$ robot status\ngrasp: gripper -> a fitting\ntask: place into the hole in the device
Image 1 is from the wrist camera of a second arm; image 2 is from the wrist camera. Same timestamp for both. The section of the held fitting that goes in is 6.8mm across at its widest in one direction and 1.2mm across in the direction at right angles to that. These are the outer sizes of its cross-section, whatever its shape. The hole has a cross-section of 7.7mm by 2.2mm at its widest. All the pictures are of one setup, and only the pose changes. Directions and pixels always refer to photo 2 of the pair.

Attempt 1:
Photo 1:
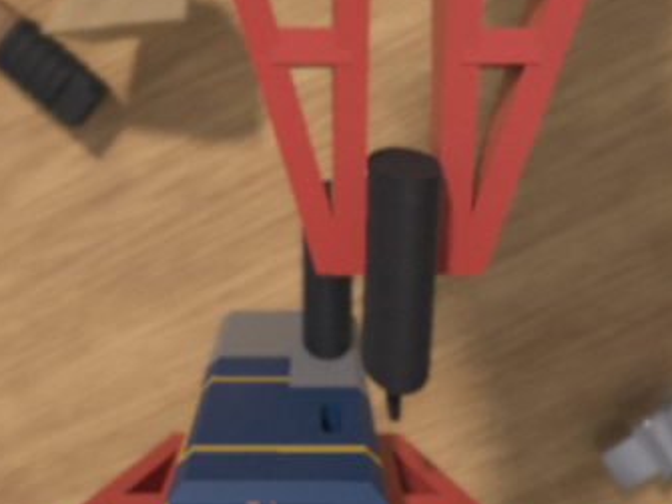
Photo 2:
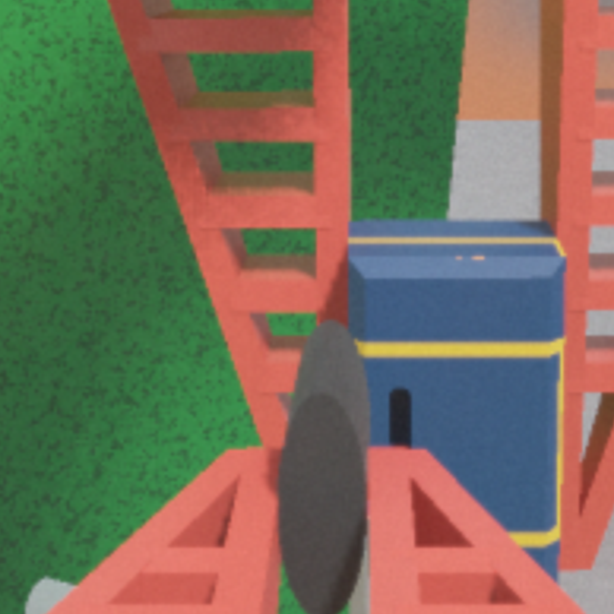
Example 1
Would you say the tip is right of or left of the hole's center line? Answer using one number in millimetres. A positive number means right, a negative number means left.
-6.2
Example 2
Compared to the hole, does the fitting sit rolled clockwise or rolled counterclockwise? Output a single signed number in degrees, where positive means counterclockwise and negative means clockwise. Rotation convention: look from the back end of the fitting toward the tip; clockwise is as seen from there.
0
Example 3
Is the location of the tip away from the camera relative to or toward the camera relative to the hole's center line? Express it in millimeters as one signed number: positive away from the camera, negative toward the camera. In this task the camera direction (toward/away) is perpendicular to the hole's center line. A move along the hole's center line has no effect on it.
-3.7
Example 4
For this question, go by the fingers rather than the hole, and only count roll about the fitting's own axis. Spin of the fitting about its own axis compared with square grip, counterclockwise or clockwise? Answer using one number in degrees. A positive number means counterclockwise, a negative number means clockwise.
0
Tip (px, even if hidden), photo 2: (333, 399)
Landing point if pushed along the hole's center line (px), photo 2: (333, 389)

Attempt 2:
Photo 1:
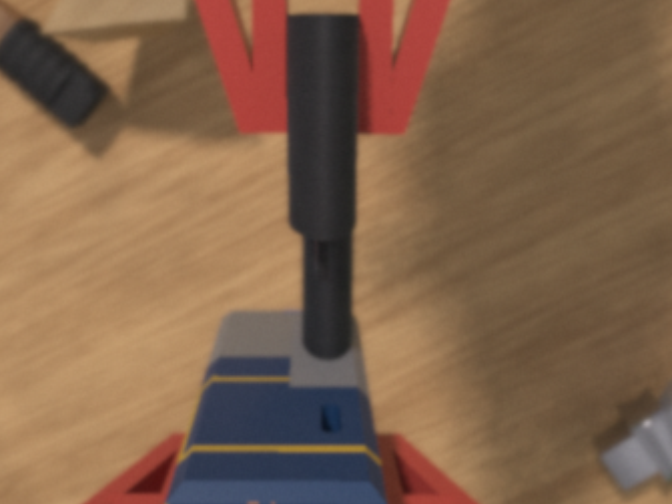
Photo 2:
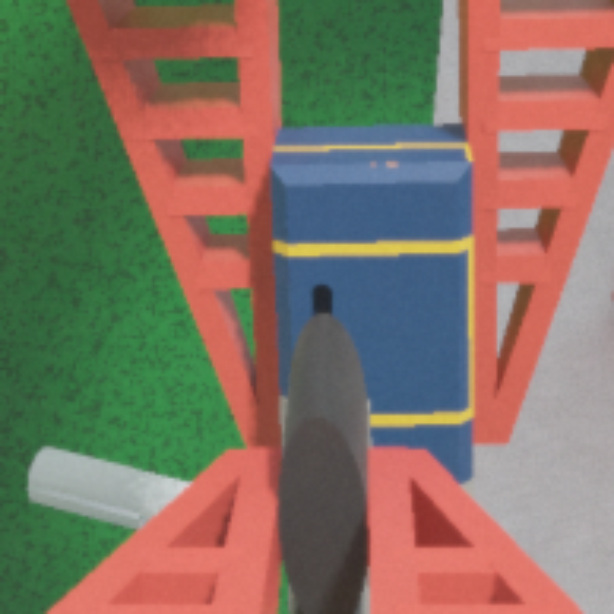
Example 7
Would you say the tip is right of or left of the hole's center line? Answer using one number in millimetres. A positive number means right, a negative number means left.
1.1
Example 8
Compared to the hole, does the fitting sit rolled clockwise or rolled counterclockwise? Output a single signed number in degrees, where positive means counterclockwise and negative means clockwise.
2
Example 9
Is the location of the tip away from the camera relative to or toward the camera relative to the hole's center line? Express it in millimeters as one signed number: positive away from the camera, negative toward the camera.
-0.6
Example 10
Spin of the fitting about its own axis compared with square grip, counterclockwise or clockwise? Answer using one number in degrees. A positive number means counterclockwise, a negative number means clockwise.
3
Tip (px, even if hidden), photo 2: (330, 382)
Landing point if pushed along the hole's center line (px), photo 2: (333, 314)

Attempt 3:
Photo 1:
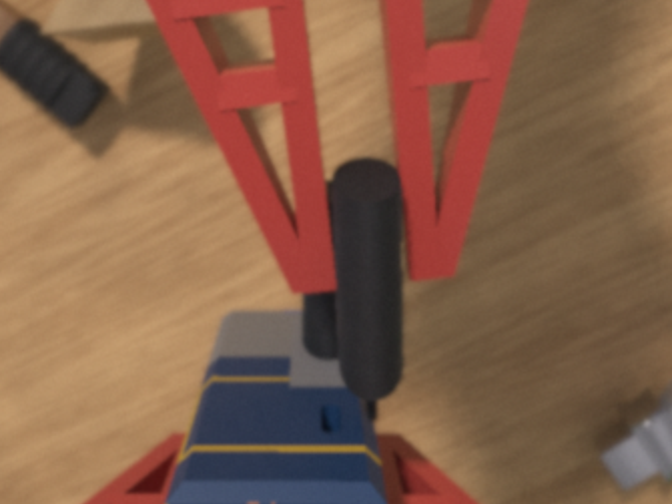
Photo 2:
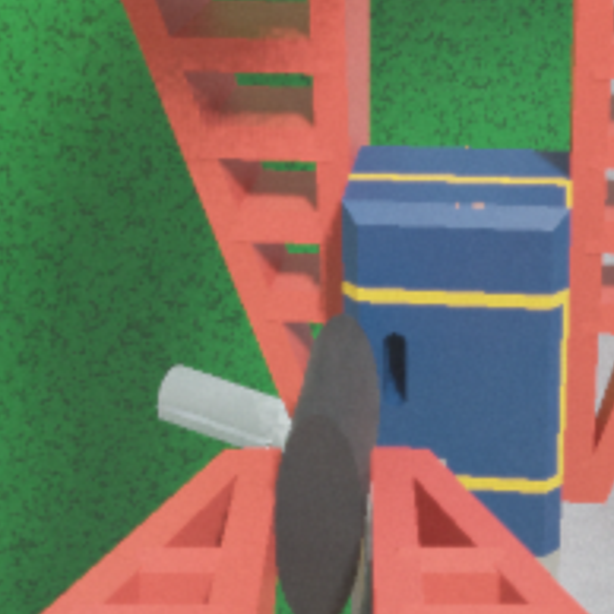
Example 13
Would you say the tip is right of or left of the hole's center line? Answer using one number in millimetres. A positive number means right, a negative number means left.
-4.1
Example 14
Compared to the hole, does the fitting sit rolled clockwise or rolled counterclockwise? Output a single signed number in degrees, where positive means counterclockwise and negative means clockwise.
-2
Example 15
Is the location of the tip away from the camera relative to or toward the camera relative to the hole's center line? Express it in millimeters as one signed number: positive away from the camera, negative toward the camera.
2.2
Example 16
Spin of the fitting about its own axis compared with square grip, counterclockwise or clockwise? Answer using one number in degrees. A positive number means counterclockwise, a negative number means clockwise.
-2
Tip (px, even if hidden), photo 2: (346, 384)
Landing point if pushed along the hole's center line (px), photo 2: (347, 380)
